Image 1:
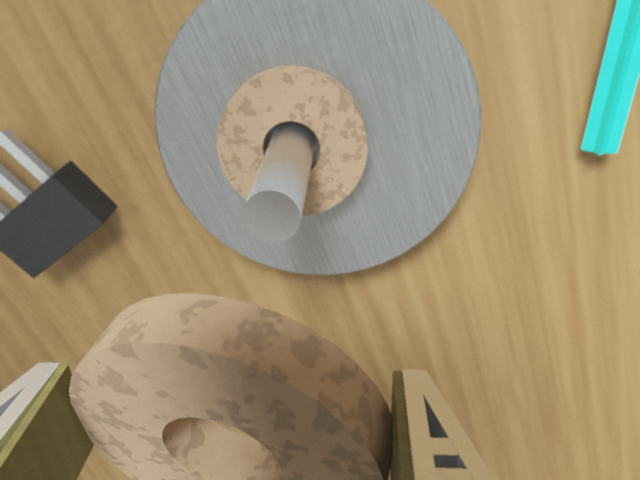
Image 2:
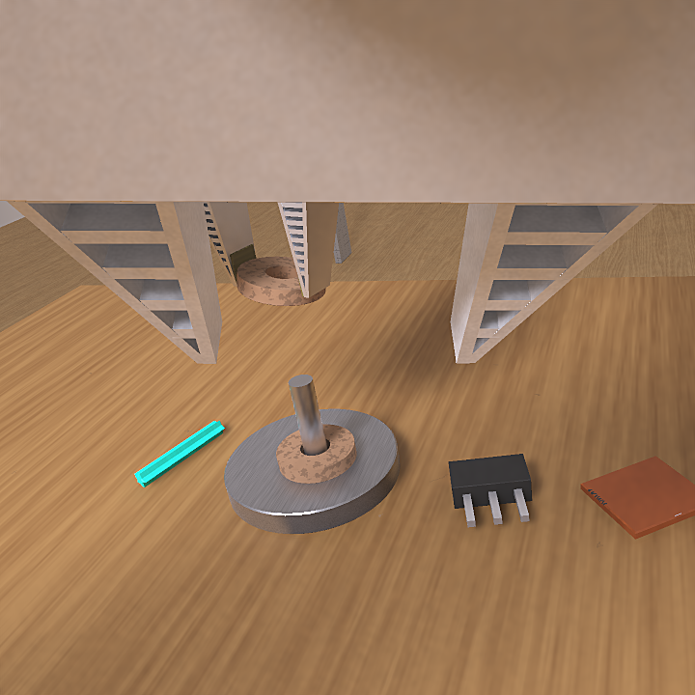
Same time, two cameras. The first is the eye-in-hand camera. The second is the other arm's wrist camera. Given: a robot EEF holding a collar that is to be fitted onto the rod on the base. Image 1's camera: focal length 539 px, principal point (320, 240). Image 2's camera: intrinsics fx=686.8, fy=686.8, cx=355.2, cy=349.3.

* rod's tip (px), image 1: (271, 217)

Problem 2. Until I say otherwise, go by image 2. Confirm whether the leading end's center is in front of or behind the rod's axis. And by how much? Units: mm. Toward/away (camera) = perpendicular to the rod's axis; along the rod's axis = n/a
behind, 4.4 mm

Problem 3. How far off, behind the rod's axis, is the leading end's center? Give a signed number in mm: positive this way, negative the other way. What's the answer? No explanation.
+4.4
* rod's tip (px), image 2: (300, 380)
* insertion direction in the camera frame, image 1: [0.06, -0.50, 0.86]
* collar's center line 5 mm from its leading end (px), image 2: (282, 278)

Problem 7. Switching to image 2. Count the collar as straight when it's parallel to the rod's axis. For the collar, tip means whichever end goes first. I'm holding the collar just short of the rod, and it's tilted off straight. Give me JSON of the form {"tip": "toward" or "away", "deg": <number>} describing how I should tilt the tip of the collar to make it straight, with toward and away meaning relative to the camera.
{"tip": "toward", "deg": 4}

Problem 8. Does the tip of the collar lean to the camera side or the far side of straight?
It leans to the far side, by 4°.
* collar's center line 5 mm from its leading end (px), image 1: (229, 436)
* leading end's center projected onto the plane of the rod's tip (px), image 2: (301, 376)

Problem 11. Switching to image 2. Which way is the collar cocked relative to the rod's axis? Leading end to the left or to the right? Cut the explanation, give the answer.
left

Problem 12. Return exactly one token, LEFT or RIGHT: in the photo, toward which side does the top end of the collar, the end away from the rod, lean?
RIGHT
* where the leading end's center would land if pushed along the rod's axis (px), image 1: (284, 232)
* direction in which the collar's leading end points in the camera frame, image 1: [0.26, -0.60, 0.75]
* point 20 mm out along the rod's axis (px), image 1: (256, 269)
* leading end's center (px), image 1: (244, 404)
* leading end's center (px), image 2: (281, 287)
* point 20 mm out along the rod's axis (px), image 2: (292, 345)

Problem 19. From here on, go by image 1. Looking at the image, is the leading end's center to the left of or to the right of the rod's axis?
right

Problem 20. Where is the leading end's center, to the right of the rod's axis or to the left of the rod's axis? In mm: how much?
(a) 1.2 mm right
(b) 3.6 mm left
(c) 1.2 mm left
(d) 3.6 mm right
d

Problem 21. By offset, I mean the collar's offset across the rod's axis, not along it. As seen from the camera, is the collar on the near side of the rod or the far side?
far
